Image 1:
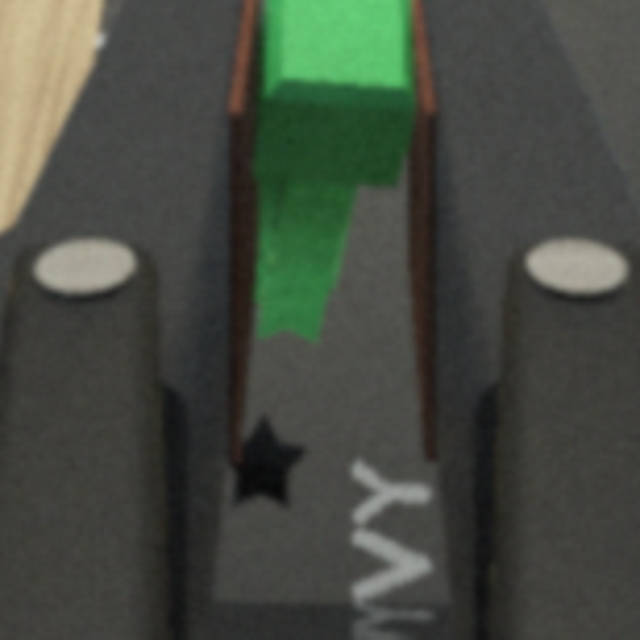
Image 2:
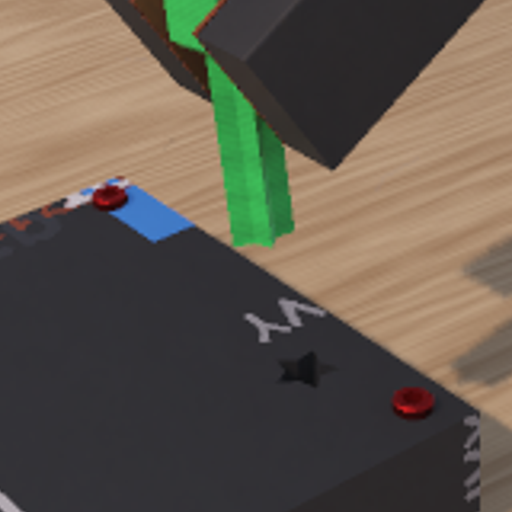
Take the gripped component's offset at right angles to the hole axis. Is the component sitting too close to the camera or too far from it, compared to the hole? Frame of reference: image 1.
Too far
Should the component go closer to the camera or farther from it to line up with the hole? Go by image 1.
Closer
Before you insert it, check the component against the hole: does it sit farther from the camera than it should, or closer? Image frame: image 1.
Farther
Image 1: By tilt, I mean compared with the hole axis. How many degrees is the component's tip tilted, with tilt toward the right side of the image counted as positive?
-7.1°
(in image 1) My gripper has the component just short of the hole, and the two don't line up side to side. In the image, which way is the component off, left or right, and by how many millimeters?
Right, 2.7 mm
